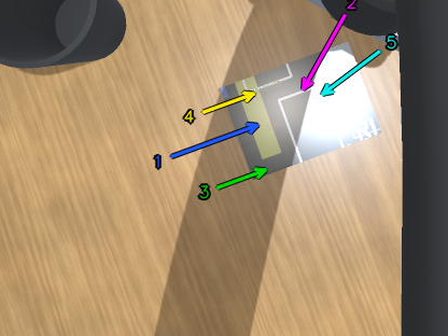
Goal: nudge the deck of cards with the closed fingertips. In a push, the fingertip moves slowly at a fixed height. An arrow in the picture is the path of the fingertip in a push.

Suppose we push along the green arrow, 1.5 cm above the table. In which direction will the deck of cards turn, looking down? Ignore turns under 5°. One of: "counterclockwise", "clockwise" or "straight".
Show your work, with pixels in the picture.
The push goes from (218, 187) to (264, 170).
In the picture, it goes mostly right.
The center of mass is at (300, 110).
The push's line passes below the center of mass.
Pushing right, below the center of mass, turns it counterclockwise.
Answer: counterclockwise
